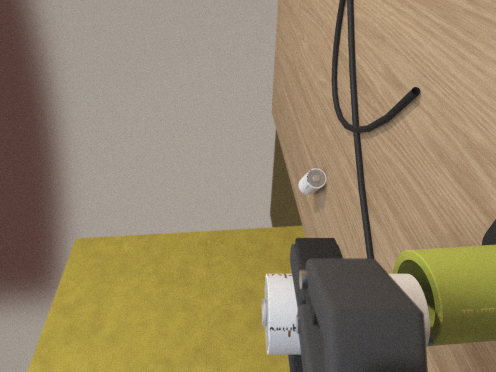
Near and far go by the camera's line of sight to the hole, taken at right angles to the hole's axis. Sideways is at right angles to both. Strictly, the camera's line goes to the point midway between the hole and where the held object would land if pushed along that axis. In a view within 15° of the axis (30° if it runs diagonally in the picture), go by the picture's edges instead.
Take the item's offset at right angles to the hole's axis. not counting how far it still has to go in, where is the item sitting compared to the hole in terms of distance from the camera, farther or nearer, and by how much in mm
nearer, 7 mm
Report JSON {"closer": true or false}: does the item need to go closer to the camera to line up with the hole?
{"closer": false}
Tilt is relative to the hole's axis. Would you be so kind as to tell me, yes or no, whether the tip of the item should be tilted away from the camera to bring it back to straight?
Yes
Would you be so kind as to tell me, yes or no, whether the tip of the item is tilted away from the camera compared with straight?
No
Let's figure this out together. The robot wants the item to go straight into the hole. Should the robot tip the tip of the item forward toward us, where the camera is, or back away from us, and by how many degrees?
Back away from us, 2.9 degrees.
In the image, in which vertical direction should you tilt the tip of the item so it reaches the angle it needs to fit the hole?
Up
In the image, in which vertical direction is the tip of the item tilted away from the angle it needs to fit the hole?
Down
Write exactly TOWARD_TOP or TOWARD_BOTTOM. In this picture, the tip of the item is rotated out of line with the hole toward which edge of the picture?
TOWARD_BOTTOM
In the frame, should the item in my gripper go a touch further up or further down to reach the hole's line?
up
